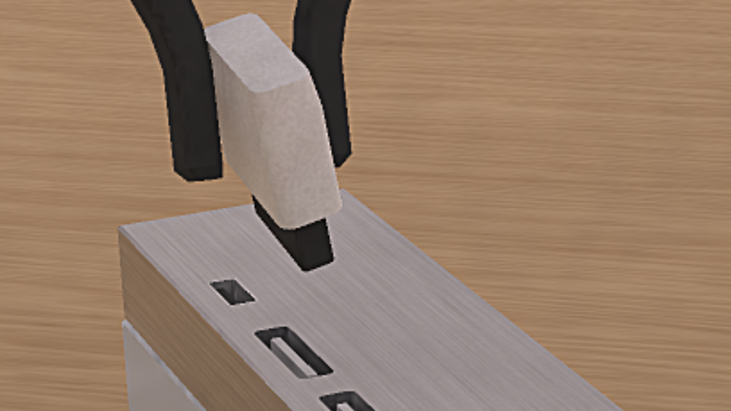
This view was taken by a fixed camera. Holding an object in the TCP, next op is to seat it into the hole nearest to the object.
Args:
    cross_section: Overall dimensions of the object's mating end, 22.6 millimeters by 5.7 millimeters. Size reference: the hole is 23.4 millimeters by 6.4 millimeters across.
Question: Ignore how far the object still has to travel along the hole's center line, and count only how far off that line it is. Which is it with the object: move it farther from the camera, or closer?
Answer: Move it farther from the camera, 1 mm.
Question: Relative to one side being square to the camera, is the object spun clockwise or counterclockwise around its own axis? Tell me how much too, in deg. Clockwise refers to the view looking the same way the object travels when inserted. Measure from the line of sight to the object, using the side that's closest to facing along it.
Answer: counterclockwise, 15°
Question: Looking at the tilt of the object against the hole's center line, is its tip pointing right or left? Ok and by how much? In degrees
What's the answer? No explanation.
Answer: right, 8°
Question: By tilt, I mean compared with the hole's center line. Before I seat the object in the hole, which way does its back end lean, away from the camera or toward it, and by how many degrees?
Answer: Toward the camera, by 13 degrees.
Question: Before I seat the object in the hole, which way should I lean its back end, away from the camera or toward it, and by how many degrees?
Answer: Away from the camera, by 13 degrees.
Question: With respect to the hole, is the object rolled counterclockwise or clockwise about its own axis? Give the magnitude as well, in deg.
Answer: 0°
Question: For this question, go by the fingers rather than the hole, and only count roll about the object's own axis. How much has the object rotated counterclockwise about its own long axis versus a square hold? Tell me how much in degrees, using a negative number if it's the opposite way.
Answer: 2
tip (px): (294, 236)
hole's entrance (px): (293, 351)
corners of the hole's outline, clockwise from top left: (252, 331), (287, 325), (336, 372), (299, 379)
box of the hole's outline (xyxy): [252, 325, 336, 379]
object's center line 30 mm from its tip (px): (260, 80)
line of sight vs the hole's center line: 67°
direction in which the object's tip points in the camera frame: [0.15, 0.80, 0.59]
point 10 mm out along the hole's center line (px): (290, 296)
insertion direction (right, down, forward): [0.03, 0.92, 0.39]
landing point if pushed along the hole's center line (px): (300, 354)
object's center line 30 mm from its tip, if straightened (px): (285, 61)
